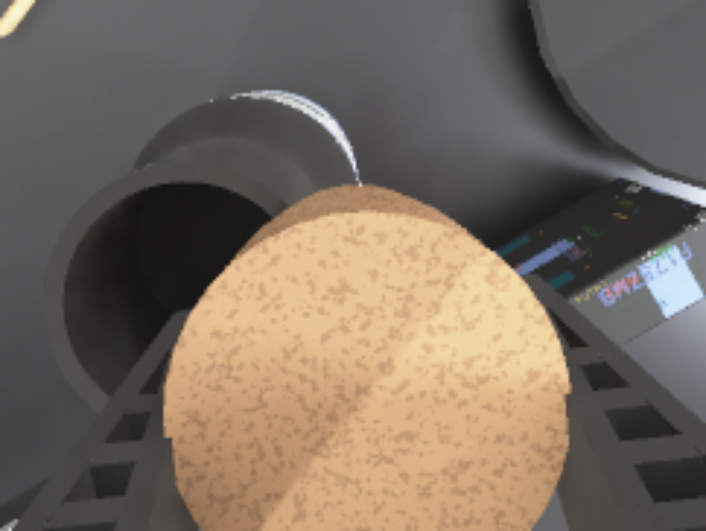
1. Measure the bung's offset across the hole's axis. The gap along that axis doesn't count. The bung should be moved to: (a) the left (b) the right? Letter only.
a
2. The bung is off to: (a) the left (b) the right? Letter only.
b
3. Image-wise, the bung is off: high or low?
High
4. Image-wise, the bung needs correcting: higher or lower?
Lower
